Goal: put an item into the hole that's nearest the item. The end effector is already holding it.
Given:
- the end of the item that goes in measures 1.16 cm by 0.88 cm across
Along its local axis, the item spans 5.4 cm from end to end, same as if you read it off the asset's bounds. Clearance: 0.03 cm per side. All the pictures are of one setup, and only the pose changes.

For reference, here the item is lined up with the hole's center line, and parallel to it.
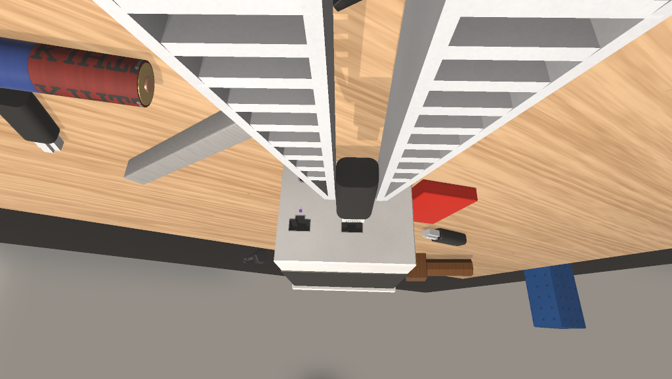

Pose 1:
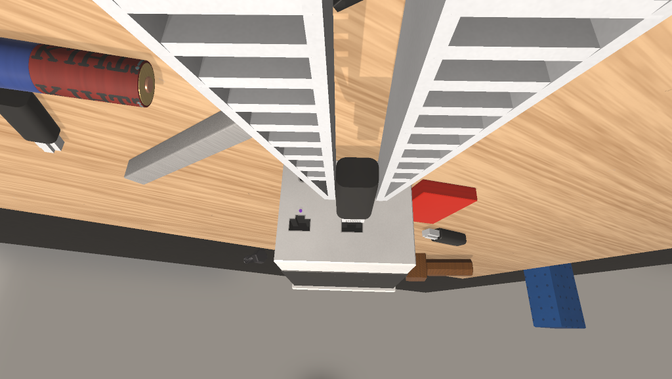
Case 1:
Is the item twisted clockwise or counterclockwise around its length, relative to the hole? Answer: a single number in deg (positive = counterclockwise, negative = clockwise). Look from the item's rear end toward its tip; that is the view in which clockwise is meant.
0.0
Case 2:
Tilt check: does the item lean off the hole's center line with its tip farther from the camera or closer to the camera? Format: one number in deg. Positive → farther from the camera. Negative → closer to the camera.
0.0
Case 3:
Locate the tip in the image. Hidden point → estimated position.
(353, 216)
